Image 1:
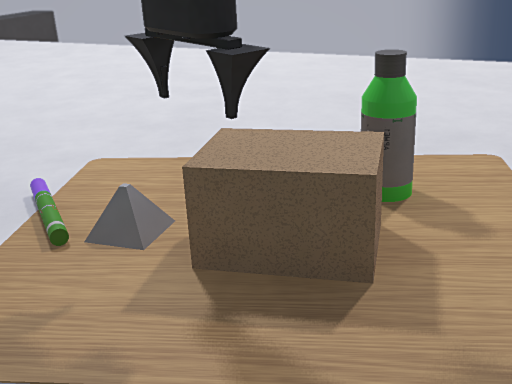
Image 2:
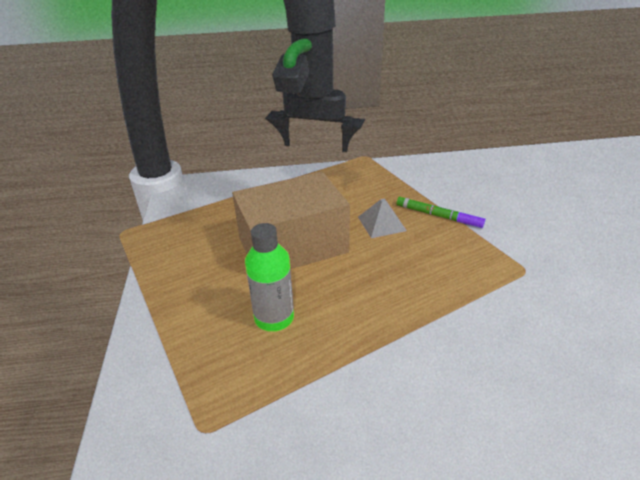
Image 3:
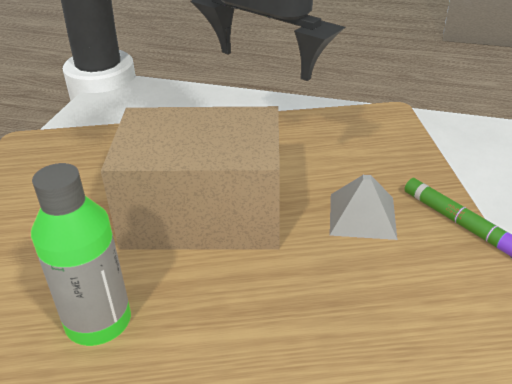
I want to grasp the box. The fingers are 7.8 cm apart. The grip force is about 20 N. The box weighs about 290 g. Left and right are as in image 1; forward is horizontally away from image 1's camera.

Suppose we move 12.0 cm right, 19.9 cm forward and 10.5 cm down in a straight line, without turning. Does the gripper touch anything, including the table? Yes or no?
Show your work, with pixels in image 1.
Path of the gripper's tip: (195, 107) to (332, 151)
Height above the table: 12.7 cm to 2.1 cm
After 10.5 cm, a finger hits the box at (299, 138).
Answer: Yes
